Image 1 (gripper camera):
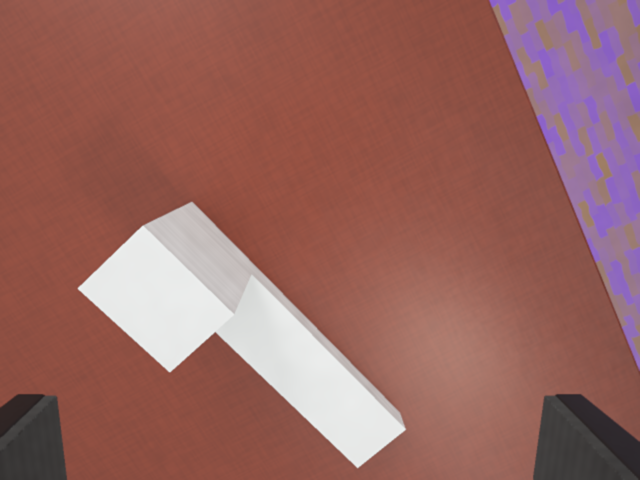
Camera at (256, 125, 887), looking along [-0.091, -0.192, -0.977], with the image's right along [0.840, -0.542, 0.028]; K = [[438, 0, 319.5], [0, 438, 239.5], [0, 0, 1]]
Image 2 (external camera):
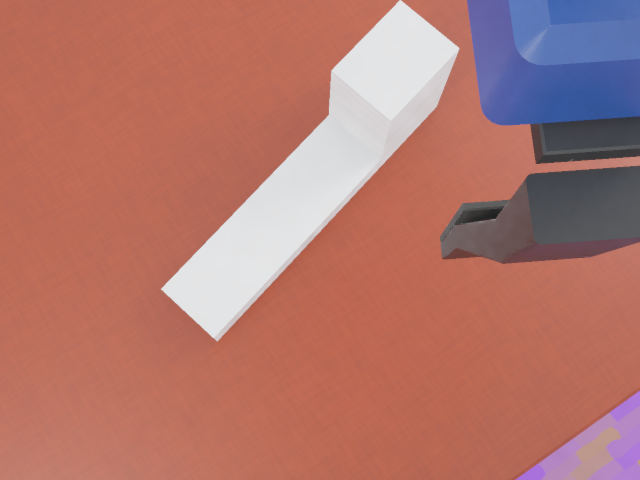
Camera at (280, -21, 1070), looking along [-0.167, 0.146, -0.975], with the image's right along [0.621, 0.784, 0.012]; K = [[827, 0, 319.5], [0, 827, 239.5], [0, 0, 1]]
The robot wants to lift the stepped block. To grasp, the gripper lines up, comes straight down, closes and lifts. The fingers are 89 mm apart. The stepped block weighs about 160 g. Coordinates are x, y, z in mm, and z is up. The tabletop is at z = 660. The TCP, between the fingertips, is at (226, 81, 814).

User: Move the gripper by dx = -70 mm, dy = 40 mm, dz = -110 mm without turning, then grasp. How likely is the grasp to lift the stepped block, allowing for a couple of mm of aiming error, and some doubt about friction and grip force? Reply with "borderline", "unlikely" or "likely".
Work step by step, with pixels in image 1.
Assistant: Open fingertips: (12, 283) and (222, 284)
Their height above the table: 44 mm
Way in: a finger hits the stepped block at (211, 326).
Answer: unlikely
